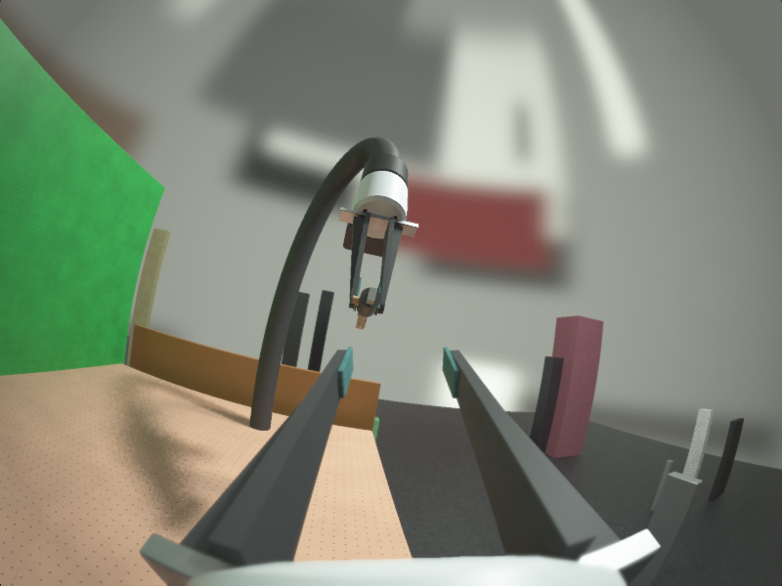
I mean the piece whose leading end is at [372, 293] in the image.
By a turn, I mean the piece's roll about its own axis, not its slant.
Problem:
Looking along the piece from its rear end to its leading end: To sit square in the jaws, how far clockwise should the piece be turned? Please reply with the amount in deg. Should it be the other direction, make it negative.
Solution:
5

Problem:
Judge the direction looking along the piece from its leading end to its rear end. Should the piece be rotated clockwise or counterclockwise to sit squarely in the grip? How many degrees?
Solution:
Counterclockwise, 5 deg
